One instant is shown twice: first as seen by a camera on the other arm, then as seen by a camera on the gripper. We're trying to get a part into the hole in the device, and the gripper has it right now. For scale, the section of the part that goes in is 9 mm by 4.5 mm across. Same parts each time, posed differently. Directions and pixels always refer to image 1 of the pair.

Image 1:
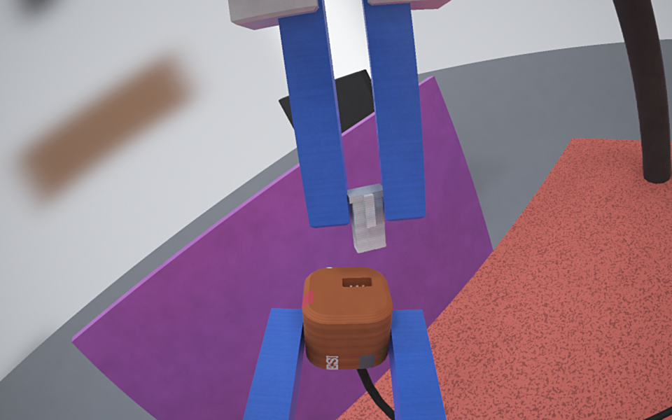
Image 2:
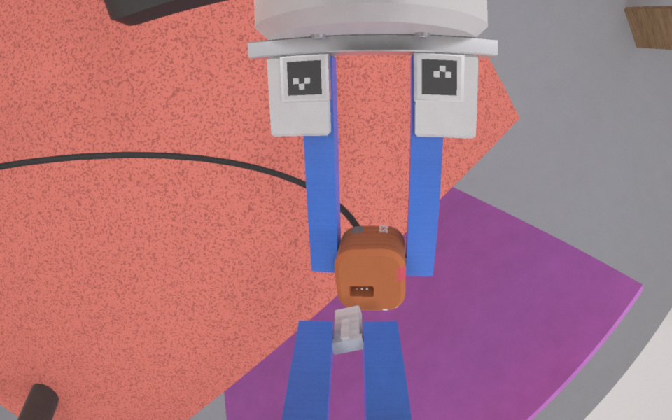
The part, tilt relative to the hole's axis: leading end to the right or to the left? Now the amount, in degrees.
Right, 6°

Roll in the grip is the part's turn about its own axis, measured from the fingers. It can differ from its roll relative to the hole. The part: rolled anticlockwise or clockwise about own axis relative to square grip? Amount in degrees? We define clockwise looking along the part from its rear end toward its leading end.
Anticlockwise, 16°

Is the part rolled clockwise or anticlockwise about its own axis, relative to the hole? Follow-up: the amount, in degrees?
Anticlockwise, 12°
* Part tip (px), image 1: x=370, y=246
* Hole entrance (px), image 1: x=357, y=282

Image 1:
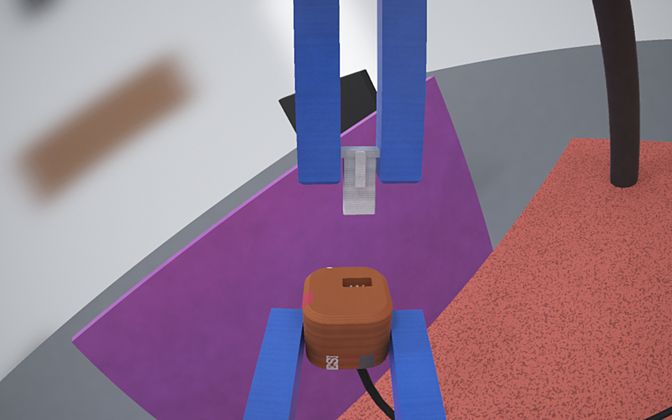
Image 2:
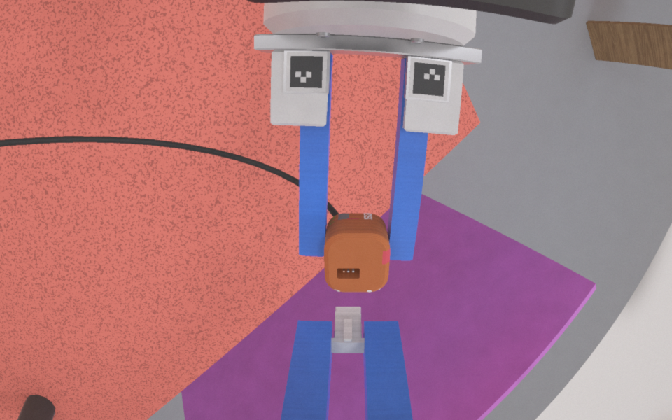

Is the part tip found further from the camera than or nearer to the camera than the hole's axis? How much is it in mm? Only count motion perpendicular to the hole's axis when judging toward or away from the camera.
0.0 mm

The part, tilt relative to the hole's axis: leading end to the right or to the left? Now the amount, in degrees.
0°

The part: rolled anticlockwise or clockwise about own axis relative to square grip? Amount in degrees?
0°

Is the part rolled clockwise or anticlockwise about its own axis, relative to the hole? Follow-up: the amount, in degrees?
0°
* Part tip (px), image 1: x=358, y=212
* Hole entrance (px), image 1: x=357, y=282

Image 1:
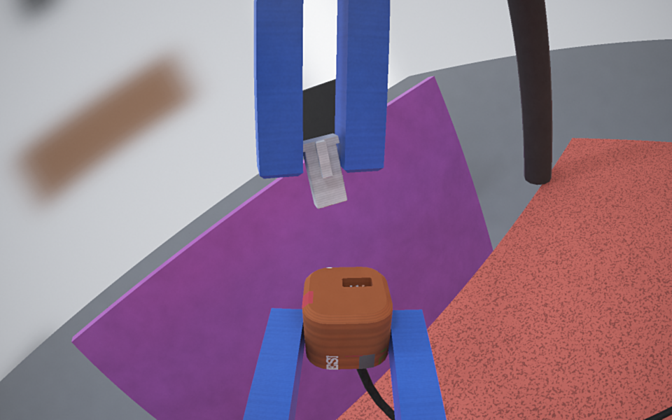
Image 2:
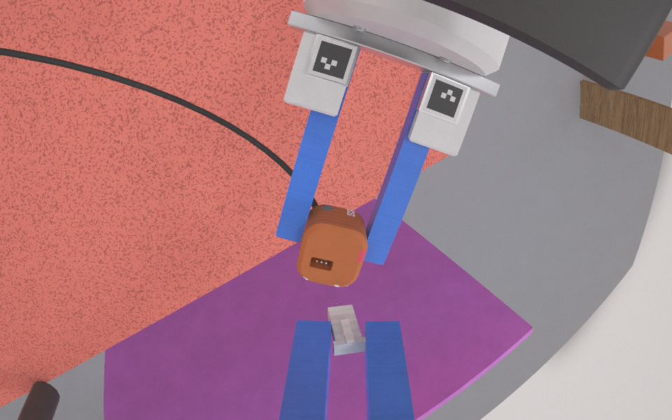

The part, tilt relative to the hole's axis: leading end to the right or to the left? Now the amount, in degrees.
Right, 10°

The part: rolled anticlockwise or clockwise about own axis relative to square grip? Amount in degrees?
0°

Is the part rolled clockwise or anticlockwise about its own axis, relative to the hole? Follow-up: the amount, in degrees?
Anticlockwise, 15°
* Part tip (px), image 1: x=330, y=202
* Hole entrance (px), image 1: x=357, y=282

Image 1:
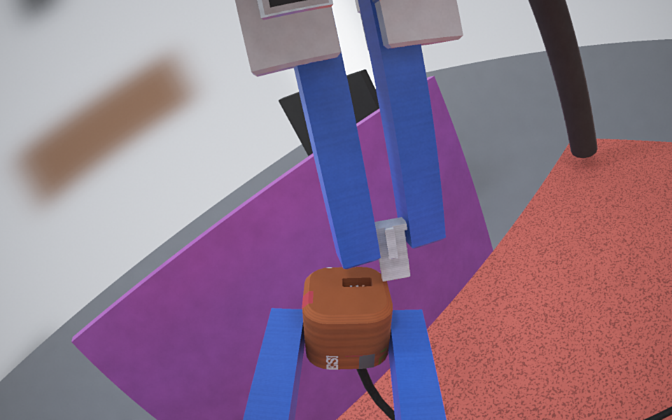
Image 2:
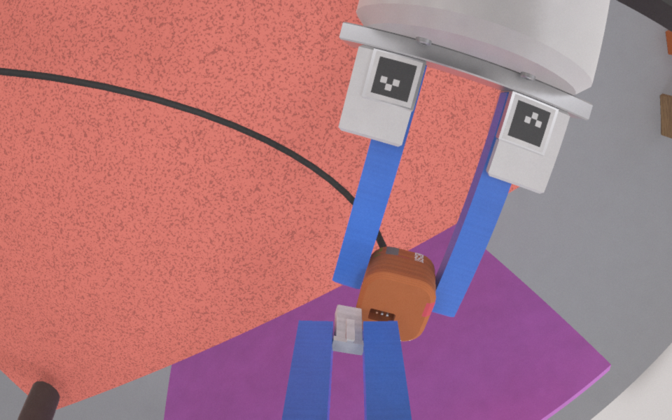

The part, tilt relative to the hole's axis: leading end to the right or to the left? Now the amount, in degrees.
Right, 11°

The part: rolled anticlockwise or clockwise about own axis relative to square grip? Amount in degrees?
Clockwise, 13°

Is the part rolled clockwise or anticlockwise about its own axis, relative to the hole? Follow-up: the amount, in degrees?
Clockwise, 2°
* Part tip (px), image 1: x=395, y=275
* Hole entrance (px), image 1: x=357, y=282

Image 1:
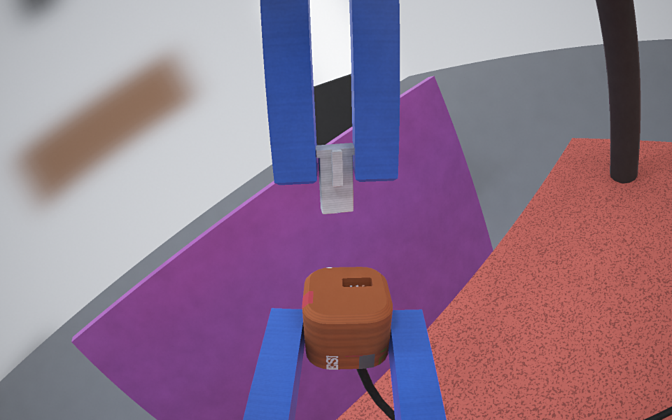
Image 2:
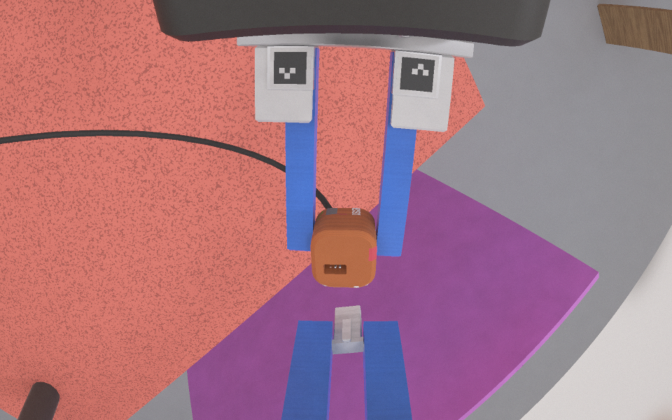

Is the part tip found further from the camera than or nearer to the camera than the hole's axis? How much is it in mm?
Nearer, 0.6 mm

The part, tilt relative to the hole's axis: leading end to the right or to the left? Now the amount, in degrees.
Right, 1°

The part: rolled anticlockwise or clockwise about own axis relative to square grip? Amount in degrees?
Anticlockwise, 8°

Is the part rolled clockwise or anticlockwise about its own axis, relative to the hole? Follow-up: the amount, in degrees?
Anticlockwise, 8°
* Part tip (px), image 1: x=337, y=209
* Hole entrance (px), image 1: x=357, y=282
